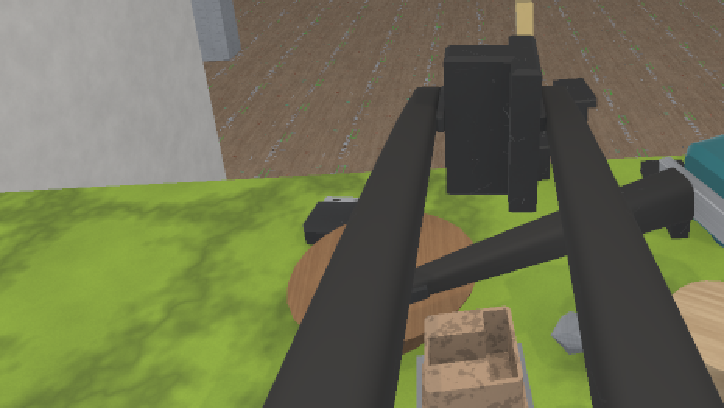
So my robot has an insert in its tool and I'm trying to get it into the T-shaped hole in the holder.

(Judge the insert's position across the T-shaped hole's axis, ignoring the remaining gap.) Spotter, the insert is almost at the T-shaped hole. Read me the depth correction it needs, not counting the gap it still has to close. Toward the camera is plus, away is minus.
+9 mm
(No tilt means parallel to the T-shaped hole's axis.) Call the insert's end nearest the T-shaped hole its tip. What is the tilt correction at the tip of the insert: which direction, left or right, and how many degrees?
Right, 2°
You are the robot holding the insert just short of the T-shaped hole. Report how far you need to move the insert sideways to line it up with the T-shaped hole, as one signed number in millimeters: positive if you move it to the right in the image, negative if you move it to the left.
-8 mm
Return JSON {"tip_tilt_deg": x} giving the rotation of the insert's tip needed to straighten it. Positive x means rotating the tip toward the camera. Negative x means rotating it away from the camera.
{"tip_tilt_deg": 3}
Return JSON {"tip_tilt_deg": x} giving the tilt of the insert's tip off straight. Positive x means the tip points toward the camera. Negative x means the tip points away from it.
{"tip_tilt_deg": -3}
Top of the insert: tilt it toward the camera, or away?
Away
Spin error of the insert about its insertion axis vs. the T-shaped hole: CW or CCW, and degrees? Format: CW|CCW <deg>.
CW 6
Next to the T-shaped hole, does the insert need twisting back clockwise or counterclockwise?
counterclockwise
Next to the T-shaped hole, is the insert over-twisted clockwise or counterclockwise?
clockwise
